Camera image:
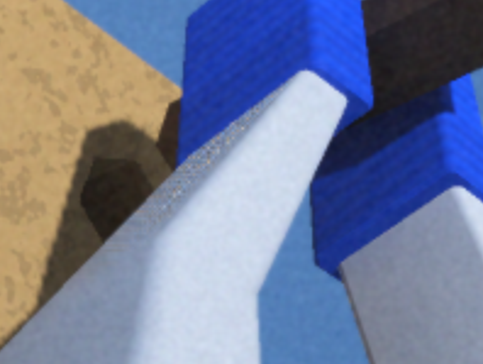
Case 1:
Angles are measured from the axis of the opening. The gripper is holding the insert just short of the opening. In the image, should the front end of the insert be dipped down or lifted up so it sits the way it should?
up
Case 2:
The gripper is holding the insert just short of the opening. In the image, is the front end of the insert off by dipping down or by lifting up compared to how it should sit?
down
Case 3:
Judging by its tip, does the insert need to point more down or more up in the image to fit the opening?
up
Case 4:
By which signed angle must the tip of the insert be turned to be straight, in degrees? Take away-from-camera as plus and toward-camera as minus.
-2°
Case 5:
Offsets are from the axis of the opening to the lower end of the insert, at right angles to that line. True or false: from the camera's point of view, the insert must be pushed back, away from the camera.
False
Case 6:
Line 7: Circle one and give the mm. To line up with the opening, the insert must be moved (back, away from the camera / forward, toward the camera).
Forward, toward the camera, 3.9 mm
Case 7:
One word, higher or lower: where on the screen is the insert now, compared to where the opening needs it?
higher
